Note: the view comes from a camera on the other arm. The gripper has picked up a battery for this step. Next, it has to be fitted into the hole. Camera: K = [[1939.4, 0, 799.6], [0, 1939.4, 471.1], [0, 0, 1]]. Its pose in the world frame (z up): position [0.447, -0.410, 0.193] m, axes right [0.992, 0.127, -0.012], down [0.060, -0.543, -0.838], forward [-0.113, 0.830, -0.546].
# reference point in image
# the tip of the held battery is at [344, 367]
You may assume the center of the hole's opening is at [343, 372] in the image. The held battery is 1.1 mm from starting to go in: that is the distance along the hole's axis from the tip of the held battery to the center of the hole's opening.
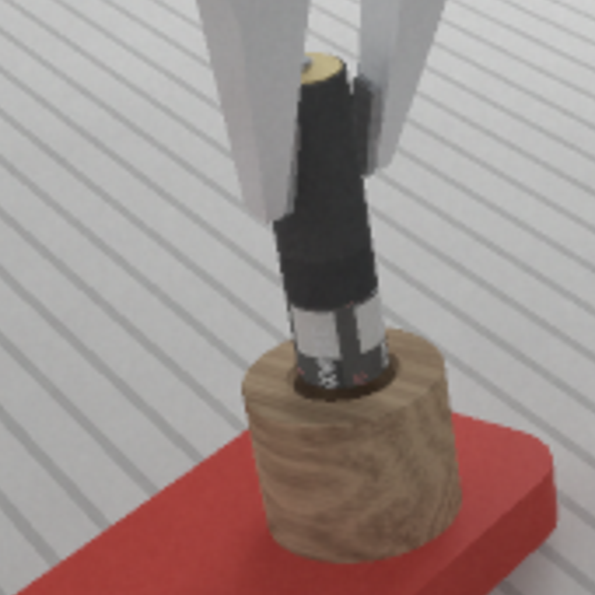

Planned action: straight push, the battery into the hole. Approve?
Yes. It's lined up and straight, so slide it straight in.
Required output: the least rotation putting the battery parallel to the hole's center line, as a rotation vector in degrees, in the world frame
[0, 0, 0]
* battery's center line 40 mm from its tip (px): [306, 132]
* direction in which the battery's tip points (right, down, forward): [0.01, 0.84, 0.54]
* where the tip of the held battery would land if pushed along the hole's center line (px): [345, 373]
